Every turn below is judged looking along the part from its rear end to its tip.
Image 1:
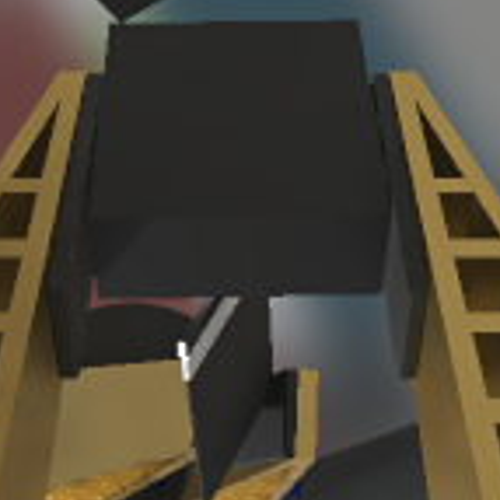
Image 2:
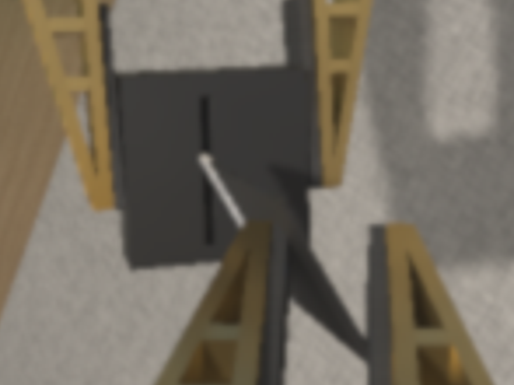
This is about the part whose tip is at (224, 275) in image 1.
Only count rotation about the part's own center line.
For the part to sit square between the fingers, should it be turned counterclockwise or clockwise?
clockwise
